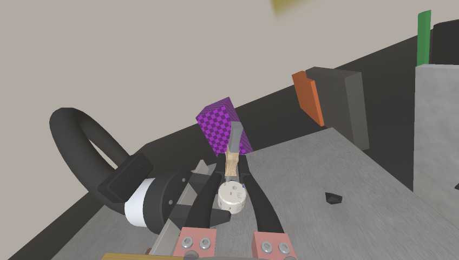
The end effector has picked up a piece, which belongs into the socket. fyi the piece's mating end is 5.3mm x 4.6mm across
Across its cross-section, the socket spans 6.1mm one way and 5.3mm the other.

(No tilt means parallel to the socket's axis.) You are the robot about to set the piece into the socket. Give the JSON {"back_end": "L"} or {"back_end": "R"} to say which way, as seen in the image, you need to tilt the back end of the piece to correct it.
{"back_end": "L"}
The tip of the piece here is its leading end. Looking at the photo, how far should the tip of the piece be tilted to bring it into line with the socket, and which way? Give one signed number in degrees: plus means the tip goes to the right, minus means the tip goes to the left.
2°
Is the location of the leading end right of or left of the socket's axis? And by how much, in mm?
Left, 8.8 mm
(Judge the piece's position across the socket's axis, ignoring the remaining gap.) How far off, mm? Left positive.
8.8 mm
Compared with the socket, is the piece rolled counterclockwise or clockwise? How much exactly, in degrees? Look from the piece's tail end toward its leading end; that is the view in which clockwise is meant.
Can't tell exactly from this view: probably between 21° clockwise and 43° counterclockwise. I'd look again from closer, or from another side.
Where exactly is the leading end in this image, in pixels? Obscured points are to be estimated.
(227, 180)
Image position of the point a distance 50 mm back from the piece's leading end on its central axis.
(234, 144)
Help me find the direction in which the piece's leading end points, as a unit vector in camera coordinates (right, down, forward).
[-0.12, 0.87, 0.47]
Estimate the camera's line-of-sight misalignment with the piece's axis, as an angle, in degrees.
44°
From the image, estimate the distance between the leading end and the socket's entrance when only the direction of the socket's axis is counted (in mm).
12.5 mm
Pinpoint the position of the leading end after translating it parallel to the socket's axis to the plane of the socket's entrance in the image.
(227, 188)
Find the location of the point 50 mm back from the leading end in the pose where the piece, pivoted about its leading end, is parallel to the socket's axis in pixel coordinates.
(231, 144)
